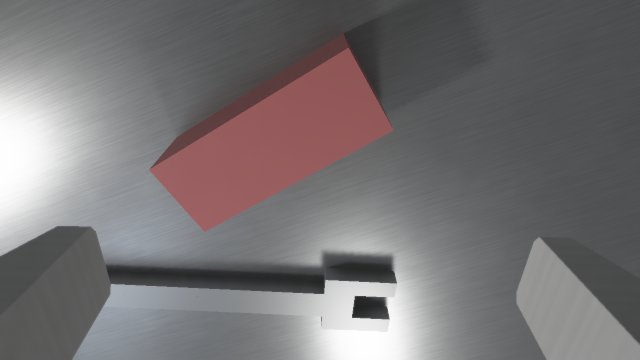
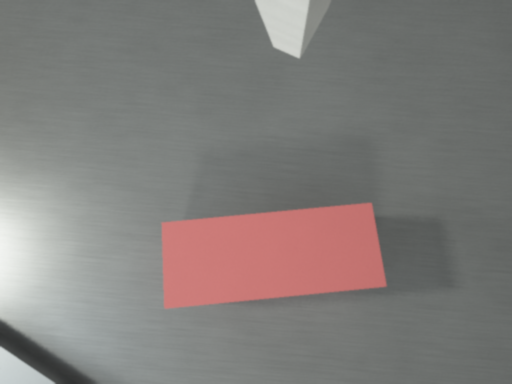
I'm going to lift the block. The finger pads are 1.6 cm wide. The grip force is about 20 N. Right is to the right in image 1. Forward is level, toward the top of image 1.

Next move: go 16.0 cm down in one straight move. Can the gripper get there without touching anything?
Yes
